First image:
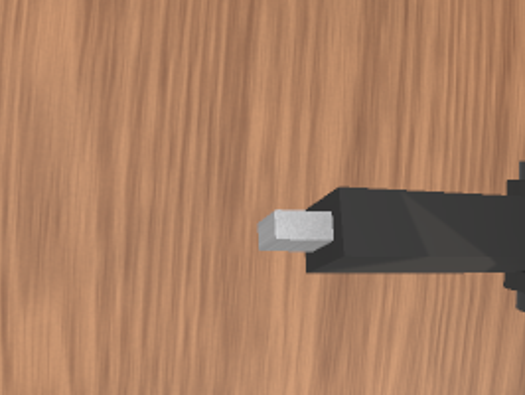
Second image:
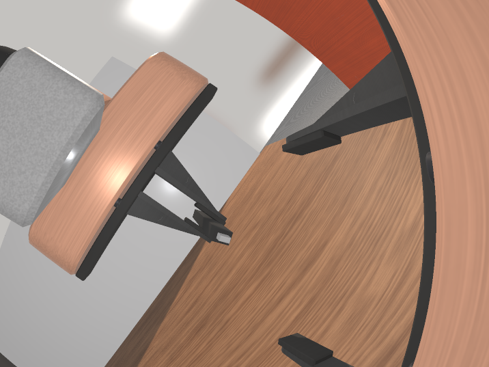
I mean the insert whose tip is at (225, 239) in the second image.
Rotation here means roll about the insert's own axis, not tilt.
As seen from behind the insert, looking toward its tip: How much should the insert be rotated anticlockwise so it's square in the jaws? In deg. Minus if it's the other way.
18.6
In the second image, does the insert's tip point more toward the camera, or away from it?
toward
